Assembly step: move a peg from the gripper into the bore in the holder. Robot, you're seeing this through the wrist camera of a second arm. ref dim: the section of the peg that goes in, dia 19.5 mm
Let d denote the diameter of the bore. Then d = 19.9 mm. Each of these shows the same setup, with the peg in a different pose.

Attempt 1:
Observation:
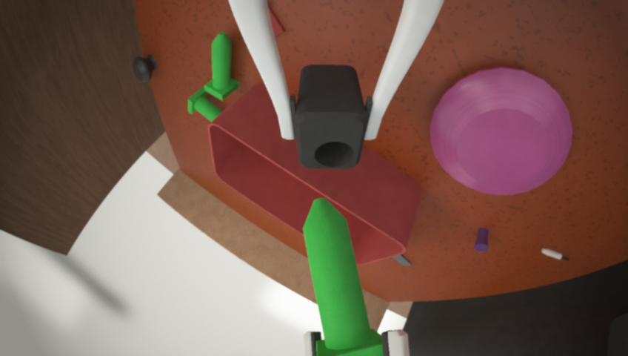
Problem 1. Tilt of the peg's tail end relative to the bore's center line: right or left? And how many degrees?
10 deg right

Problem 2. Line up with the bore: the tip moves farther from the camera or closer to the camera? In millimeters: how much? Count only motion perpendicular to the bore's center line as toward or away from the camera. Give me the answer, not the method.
3 mm closer
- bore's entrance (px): (334, 155)

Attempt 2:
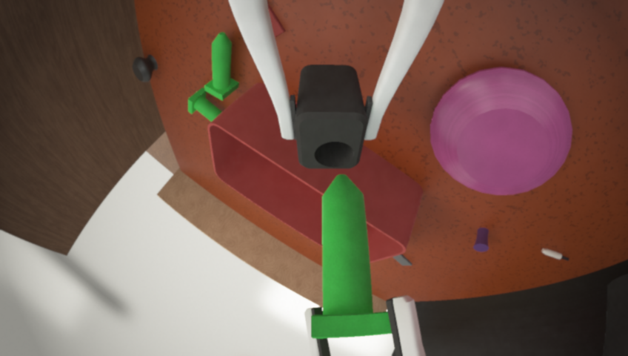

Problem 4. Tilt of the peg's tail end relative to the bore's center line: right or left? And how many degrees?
0 deg

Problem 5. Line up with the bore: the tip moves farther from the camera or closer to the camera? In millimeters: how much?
6 mm closer
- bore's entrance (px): (334, 155)

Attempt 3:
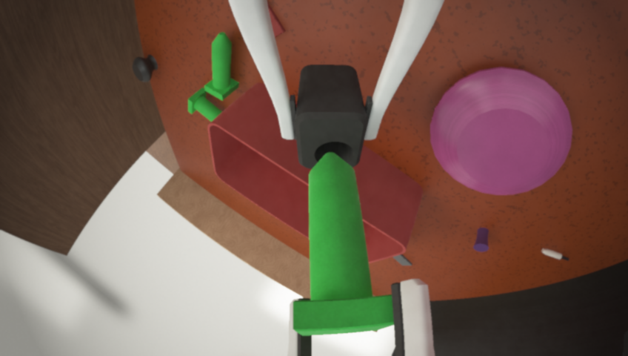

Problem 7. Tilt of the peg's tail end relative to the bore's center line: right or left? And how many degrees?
2 deg right

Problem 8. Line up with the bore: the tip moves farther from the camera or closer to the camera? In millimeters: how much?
9 mm farther
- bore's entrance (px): (334, 155)

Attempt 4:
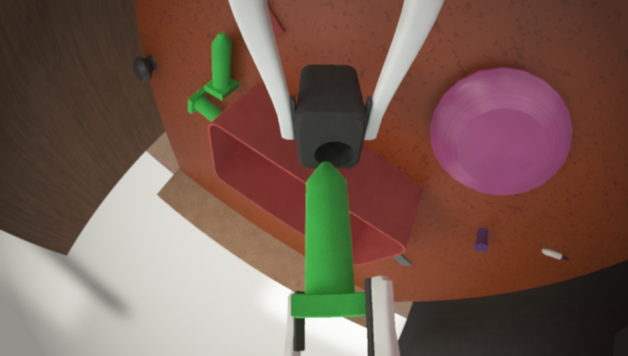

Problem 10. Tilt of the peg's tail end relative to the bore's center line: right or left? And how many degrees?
1 deg right

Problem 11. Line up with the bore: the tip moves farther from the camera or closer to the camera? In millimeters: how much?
4 mm closer
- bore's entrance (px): (334, 155)
